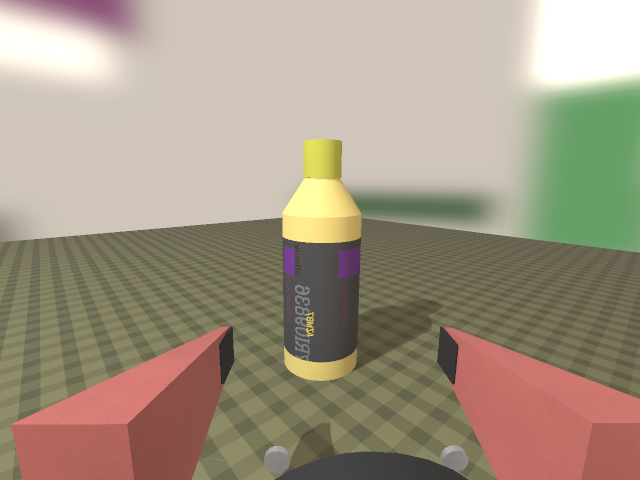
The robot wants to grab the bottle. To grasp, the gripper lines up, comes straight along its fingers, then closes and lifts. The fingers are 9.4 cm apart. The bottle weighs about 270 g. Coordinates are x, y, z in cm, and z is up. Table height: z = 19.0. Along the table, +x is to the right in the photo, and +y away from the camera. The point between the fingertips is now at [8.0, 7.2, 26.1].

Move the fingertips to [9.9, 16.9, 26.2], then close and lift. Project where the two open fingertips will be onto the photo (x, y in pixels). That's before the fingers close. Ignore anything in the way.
[292, 276] and [415, 277]

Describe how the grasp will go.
A finger hits the bottle on the way in.
